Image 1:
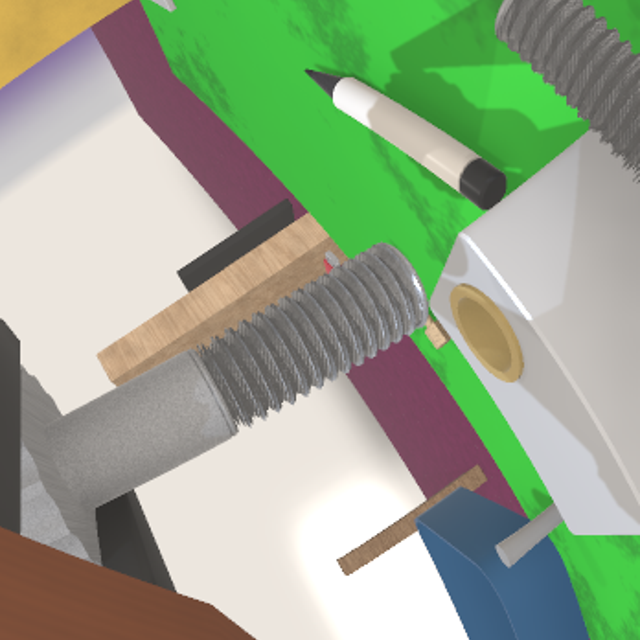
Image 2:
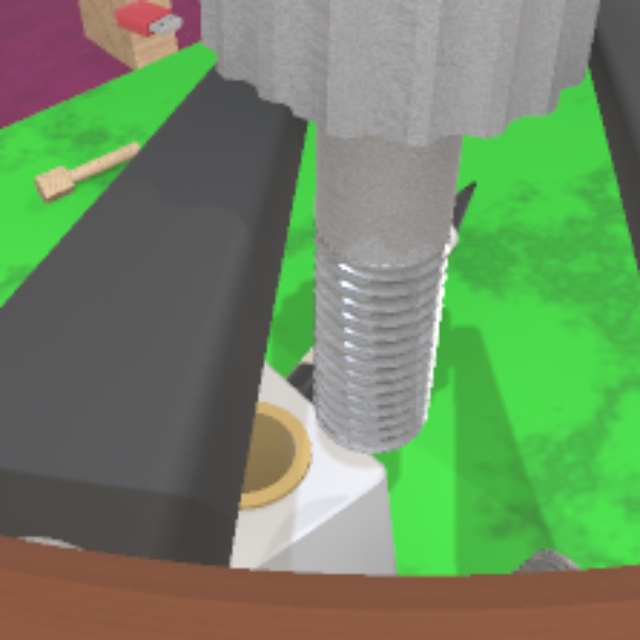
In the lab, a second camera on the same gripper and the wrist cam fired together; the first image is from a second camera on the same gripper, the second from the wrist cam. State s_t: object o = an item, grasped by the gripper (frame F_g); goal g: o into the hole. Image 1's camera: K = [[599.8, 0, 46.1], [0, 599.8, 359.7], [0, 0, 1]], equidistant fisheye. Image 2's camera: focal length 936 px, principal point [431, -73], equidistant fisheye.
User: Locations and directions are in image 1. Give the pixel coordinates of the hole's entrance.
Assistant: [484, 335]
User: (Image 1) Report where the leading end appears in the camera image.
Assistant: [402, 283]
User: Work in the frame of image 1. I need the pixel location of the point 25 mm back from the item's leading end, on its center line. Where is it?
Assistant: [303, 341]
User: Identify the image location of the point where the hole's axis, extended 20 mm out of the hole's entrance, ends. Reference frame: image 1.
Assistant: [420, 383]
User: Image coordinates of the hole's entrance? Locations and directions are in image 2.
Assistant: [242, 451]
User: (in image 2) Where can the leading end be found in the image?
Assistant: [370, 411]
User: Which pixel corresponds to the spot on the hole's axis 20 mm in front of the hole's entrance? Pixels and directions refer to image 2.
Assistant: [225, 385]
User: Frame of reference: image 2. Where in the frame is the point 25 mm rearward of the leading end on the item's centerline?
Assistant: [376, 318]
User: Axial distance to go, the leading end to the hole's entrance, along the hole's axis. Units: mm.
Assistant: 16.0 mm
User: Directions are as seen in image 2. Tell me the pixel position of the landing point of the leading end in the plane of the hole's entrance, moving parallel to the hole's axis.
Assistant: [376, 462]
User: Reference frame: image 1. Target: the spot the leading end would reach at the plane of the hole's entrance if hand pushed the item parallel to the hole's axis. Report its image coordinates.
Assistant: [456, 243]
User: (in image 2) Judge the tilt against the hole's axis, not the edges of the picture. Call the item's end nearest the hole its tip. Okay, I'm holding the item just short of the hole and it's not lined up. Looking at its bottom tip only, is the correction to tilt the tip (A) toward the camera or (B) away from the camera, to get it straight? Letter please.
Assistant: A
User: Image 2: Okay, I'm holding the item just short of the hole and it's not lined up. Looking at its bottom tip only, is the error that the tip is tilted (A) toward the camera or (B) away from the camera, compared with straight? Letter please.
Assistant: B
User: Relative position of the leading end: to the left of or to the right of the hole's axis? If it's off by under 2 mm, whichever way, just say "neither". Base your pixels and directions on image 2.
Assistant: right
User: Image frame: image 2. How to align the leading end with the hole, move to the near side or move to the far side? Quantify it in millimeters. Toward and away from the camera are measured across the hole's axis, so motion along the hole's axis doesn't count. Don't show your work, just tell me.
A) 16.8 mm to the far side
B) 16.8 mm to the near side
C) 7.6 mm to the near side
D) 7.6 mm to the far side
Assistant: D
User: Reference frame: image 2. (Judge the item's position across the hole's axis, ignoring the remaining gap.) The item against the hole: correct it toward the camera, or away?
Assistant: away
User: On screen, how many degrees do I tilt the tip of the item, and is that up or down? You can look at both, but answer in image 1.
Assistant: 4°, up
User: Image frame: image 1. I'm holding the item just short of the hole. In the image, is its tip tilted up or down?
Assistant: Down
